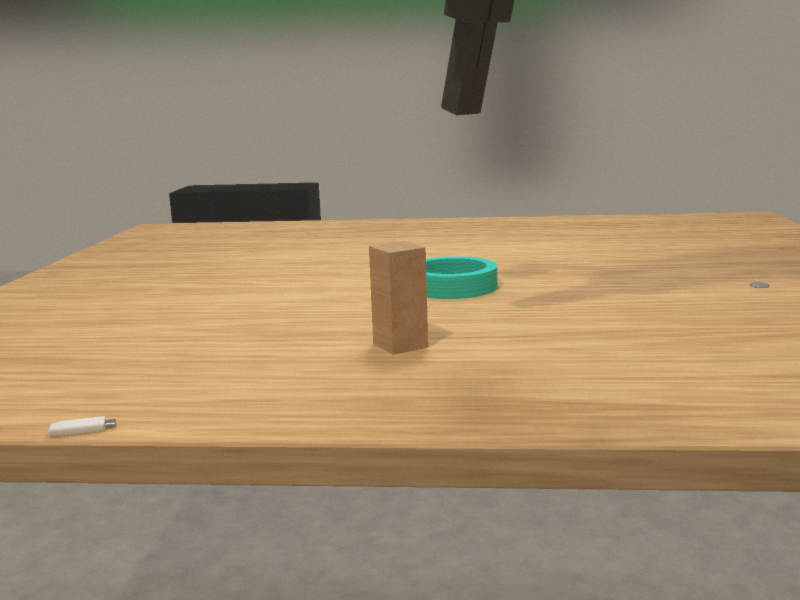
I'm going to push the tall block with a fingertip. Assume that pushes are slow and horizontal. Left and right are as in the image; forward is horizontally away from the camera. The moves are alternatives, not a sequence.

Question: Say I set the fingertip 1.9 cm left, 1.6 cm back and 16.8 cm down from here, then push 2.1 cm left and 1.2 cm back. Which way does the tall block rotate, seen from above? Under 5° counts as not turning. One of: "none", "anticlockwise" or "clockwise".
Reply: clockwise

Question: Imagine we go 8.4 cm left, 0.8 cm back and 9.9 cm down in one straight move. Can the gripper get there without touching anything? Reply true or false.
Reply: true

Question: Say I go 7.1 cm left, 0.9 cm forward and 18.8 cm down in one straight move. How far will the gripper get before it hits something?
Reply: About 11.3 cm

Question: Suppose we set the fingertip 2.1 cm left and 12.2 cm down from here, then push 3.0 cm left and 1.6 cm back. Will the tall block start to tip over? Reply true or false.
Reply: true

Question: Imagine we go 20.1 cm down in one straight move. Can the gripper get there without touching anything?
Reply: No.

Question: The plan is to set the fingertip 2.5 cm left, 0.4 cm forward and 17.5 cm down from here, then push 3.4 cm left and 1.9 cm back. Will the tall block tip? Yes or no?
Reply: No

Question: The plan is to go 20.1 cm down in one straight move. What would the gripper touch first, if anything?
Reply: The table
